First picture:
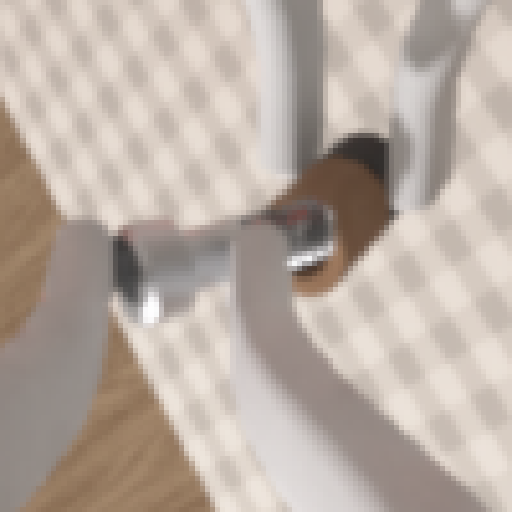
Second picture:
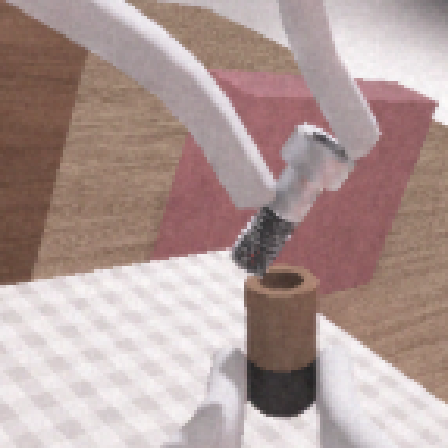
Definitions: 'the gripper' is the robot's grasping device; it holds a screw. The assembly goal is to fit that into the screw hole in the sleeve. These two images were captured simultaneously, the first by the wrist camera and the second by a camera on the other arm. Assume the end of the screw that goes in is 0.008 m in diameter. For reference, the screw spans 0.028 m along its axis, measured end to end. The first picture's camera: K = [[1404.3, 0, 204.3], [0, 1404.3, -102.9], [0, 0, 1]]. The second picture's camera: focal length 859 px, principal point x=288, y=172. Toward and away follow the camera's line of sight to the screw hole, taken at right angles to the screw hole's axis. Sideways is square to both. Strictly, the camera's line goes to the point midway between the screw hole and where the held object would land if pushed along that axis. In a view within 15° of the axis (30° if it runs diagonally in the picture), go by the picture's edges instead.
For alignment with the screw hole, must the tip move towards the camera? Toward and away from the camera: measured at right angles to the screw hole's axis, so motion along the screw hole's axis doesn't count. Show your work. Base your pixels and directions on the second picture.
The second picture: tip at x=246, y=264, screw hole at x=281, y=280
The first picture: tip at x=320, y=226, screw hole at x=297, y=249
Let g be the gap along the axis, d the offset away from the second picture's camera, and s the offset to the right in the second picture
s ≈ -6.6 mm
In the second picture it looks 3.0 mm out along the axis: 0.89 g + 0.45 d + 0.01 s = 3.0
In the first picture it looks 0.0 mm across the axis (right is positive): 0.61 d - 0.79 s = 0.0
Solving: g = 7.8 mm, d = -8.5 mm
=> No
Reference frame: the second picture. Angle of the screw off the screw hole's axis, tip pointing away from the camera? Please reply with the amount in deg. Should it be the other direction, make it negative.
0
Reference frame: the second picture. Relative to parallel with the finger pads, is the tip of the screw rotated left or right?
Left
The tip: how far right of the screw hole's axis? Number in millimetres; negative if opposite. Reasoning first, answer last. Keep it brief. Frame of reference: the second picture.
Tip at x=246, y=264, screw hole at x=281, y=280
Gap along the axis ≈ 7.7 mm
Pushed straight in, it lands at x=247, y=301
Its miss has a component of 34.0 px left
Scale that way ≈ 5.17 px/mm
Offset = 34.0 / 5.17 = 6.6 mm
=> -6.6
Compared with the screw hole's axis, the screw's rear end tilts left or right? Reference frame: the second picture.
Right
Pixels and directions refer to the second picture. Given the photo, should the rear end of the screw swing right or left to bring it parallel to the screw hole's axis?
Left
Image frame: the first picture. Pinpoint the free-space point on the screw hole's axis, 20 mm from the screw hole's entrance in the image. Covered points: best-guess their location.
x=231, y=316
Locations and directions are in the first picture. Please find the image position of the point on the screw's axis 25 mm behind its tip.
x=149, y=272
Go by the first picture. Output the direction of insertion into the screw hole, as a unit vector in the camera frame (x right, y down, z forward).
[0.48, -0.21, 0.85]
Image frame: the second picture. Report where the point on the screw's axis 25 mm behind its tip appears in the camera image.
x=319, y=155
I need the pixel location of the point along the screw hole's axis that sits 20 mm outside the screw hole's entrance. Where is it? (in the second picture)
x=280, y=185
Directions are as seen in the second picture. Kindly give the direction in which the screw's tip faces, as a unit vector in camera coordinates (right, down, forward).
[-0.53, 0.80, 0.26]
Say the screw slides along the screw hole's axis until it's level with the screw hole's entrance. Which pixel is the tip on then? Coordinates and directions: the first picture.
x=343, y=203
